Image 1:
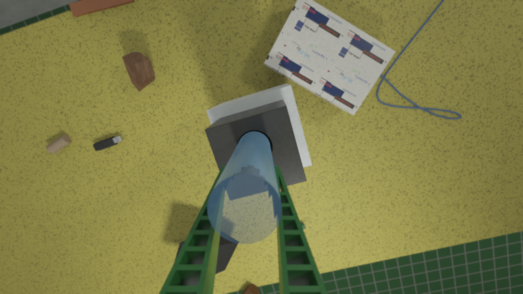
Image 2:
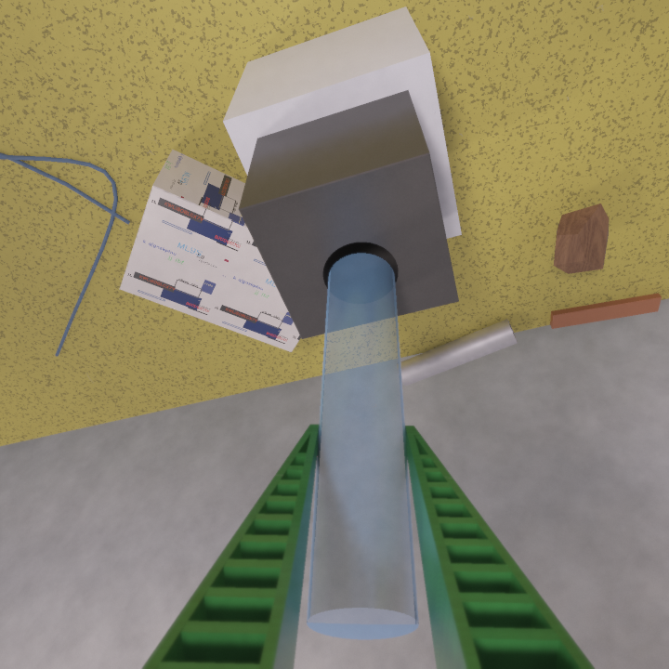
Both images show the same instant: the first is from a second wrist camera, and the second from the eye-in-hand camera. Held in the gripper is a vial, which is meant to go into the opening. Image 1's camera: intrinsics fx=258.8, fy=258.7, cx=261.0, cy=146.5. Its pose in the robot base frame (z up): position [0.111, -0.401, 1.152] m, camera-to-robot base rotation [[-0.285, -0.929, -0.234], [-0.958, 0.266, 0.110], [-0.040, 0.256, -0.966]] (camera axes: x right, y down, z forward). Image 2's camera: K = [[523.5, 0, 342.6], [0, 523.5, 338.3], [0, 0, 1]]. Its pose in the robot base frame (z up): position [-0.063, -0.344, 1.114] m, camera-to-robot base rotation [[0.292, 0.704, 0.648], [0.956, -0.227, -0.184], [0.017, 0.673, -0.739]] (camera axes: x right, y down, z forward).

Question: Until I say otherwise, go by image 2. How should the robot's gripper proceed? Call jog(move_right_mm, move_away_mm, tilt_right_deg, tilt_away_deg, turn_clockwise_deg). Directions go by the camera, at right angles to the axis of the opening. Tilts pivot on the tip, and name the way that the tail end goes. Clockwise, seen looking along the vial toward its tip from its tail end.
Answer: jog(-0.3, -0.9, 3, -4, 0)

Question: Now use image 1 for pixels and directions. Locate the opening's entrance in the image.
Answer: (254, 147)

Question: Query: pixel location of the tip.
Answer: (254, 147)

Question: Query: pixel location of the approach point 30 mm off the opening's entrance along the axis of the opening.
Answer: (252, 158)

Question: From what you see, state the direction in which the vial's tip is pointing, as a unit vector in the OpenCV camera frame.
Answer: [0.00, -0.18, 0.98]

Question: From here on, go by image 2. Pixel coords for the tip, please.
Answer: (361, 278)

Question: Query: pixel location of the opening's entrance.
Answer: (360, 274)

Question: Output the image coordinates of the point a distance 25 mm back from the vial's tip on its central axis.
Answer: (361, 321)

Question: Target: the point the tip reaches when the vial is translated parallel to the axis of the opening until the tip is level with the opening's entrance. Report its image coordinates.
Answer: (361, 276)

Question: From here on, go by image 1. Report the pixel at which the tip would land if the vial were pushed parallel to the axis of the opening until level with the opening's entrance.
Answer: (254, 146)
